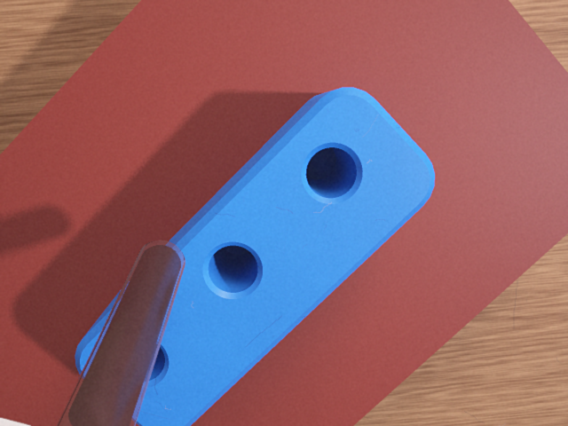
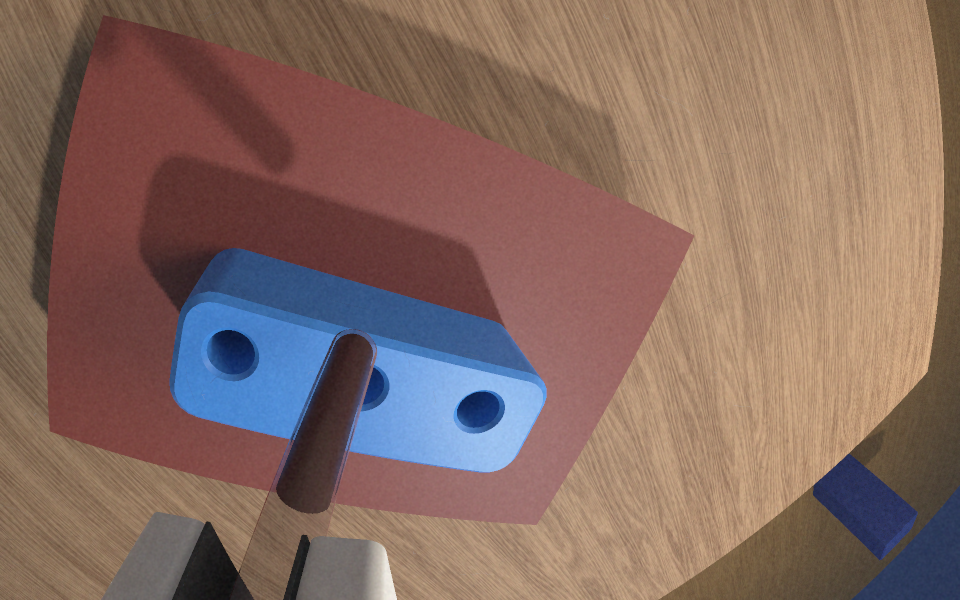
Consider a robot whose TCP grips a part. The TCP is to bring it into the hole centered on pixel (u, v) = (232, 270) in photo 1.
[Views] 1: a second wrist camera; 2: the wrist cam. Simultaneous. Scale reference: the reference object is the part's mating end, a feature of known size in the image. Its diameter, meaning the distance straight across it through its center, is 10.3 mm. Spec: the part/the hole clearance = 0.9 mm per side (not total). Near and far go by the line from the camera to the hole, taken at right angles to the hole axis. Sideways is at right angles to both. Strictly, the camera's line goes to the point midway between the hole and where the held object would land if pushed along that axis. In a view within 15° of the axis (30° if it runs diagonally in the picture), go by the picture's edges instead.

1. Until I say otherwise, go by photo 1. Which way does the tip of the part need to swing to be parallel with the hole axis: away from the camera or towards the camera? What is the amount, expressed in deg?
15° away
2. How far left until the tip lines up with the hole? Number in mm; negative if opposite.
-16
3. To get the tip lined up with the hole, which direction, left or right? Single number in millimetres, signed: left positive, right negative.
-16
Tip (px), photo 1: [162, 258]
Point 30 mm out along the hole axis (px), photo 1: [224, 322]
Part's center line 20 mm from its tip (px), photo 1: [139, 316]
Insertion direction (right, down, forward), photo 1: [-0.05, -0.20, 0.98]
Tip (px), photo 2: [355, 347]
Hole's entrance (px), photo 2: [360, 387]
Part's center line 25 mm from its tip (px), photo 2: [328, 421]
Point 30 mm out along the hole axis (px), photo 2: [372, 466]
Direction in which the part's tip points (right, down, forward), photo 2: [0.00, -0.46, 0.89]
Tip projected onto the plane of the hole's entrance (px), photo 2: [353, 330]
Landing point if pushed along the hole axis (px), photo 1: [169, 248]
